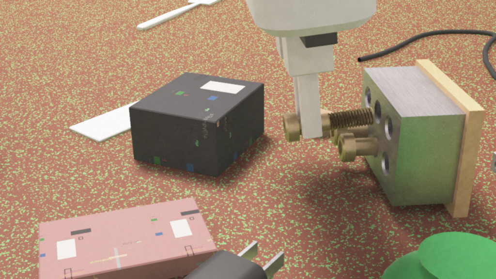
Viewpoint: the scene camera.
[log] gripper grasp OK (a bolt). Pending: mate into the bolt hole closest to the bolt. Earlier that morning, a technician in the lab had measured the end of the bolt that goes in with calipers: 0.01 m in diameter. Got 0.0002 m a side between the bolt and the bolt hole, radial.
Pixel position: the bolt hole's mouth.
(377, 111)
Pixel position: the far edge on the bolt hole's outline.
(374, 111)
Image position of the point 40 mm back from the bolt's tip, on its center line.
(297, 126)
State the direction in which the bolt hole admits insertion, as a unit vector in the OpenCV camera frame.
[1.00, -0.05, 0.07]
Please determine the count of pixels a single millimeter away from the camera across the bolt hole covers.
0.5
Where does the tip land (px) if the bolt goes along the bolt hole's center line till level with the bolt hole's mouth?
(376, 115)
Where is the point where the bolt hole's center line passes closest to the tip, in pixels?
(373, 111)
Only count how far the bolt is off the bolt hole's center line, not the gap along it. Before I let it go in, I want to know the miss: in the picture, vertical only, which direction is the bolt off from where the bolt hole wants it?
Down
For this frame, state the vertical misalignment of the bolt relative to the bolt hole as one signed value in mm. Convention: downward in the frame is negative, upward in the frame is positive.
-2.0 mm
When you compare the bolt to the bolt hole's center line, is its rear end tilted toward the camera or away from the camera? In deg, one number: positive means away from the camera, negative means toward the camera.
2
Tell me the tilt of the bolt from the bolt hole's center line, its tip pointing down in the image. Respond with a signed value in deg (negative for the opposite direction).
-6
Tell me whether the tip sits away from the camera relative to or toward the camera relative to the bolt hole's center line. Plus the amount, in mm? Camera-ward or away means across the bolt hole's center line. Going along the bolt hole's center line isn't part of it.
away, 3.5 mm
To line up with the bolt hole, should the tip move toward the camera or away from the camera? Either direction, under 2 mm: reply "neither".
toward
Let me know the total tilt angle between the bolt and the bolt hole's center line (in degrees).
6 deg
